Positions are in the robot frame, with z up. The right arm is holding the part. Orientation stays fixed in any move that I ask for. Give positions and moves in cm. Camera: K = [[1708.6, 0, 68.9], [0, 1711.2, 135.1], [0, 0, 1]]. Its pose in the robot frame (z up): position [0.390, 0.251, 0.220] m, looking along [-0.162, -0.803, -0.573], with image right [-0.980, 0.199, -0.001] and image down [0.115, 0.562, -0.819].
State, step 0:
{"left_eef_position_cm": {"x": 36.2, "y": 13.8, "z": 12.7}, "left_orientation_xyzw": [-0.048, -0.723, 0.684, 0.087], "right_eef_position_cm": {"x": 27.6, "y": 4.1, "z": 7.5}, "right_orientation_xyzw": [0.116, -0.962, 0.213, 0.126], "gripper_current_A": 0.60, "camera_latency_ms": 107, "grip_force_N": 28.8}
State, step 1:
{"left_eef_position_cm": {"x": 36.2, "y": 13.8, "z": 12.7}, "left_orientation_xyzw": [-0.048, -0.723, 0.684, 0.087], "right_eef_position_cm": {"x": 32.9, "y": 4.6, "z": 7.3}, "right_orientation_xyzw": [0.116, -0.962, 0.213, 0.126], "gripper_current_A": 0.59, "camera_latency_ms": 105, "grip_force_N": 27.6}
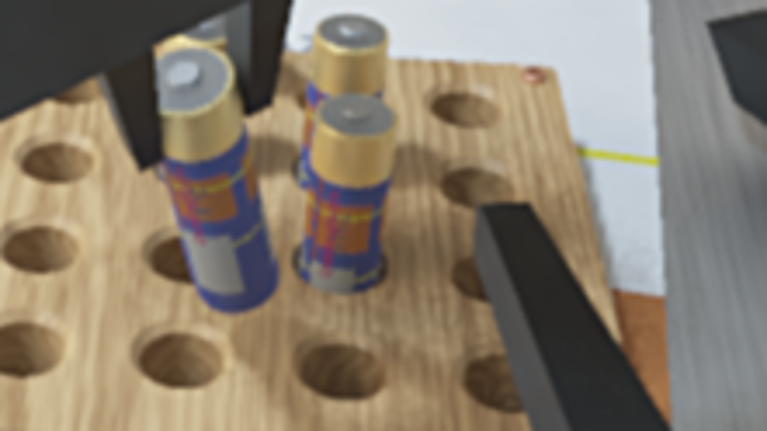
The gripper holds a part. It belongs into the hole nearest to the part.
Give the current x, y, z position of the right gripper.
{"x": 32.9, "y": 4.6, "z": 7.3}

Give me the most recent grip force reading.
27.6 N

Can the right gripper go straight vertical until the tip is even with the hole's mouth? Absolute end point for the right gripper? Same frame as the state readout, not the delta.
{"x": 32.9, "y": 4.6, "z": 5.8}

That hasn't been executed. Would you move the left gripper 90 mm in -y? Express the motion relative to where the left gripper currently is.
{"x": 0.0, "y": -9.0, "z": 0.0}
